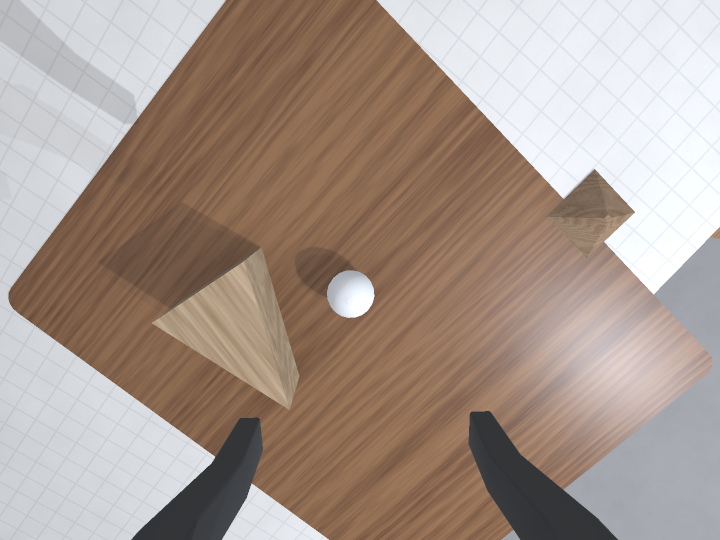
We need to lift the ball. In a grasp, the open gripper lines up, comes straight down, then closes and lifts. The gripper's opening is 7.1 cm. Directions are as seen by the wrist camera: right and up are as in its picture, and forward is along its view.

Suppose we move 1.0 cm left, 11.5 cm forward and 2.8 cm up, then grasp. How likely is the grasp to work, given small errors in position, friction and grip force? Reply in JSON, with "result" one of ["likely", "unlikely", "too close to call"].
{"result": "unlikely"}

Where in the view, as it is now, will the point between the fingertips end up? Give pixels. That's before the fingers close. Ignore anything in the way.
[346, 313]

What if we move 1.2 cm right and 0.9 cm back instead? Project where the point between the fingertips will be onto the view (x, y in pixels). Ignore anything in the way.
[402, 442]

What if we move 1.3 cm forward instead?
[364, 418]

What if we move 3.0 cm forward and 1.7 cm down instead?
[364, 444]

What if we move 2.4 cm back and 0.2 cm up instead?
[366, 458]

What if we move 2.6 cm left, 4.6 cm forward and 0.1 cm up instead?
[307, 388]

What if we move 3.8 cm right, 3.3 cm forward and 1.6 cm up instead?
[453, 361]

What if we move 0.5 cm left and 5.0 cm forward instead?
[352, 388]

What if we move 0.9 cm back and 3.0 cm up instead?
[365, 348]
